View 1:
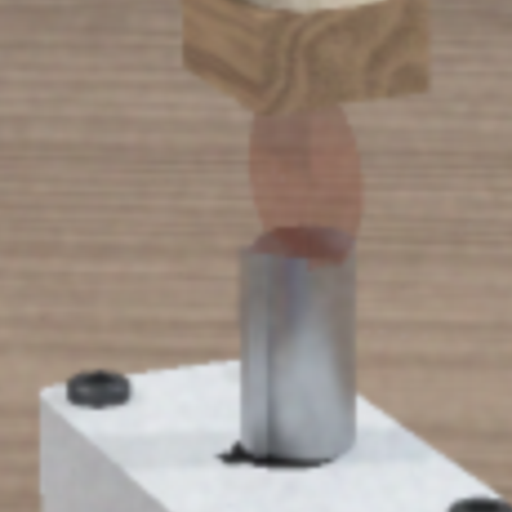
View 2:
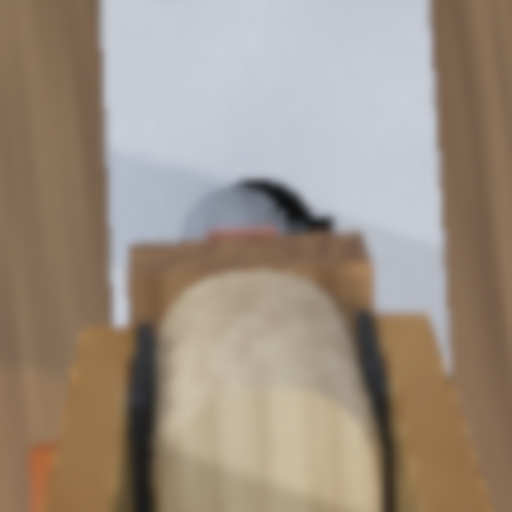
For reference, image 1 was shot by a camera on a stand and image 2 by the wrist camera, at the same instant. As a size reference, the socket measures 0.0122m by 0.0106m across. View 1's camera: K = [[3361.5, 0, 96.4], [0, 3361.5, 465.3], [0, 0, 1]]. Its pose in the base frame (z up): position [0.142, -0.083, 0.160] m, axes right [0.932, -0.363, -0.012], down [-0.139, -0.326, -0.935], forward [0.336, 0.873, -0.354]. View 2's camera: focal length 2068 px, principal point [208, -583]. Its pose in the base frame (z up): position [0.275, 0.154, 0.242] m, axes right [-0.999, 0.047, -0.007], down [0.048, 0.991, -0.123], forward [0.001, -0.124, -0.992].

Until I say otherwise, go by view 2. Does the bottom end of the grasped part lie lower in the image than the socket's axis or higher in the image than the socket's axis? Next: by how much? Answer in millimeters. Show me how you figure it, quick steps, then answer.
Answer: Tip at [234, 240], socket at [258, 239]
Gap along the axis ≈ 0.5 mm
Pushed straight in, it lands at [234, 239]
Its miss has a component of 0.2 px up in the image
Scale that way ≈ 11.02 px/mm
Offset = 0.2 / 11.02 = 0.0 mm
Final answer: 0.0 mm

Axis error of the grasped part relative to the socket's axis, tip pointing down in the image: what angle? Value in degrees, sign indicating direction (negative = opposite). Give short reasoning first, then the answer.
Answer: Tip at [234, 240]
50 mm back along its center line: [258, 419]
If it were straight, that would be at [238, 436]
The difference has a component of 17.0 px up in the image
At about 15.02 px/mm, that's 17.0 / 15.02 = 1.1 mm
Its back end leans asin(1.1 / 50) = 1° that way, so its tip points down in the image
Final answer: 1

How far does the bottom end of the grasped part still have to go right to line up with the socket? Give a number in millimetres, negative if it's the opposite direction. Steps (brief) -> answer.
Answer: Tip at [234, 240], socket at [258, 239]
Gap along the axis ≈ 0.5 mm
Pushed straight in, it lands at [234, 239]
Its miss has a component of 23.8 px left
Scale that way ≈ 10.67 px/mm
Offset = 23.8 / 10.67 = 2.2 mm
Final answer: 2.2

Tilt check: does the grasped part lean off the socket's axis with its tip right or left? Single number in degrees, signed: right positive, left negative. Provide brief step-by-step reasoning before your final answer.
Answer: Tip at [234, 240]
50 mm back along its center line: [258, 419]
If it were straight, that would be at [238, 436]
The difference has a component of 19.3 px right
At about 14.39 px/mm, that's 19.3 / 14.39 = 1.3 mm
Its back end leans asin(1.3 / 50) = 1° that way, so its tip points left
Final answer: -1
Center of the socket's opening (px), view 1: [286, 450]
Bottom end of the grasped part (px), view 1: [306, 443]
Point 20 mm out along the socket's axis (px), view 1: [287, 261]
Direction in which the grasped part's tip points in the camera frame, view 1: [0.03, 0.92, 0.38]
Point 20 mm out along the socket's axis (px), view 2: [262, 304]
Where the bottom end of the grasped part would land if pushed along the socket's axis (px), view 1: [306, 447]
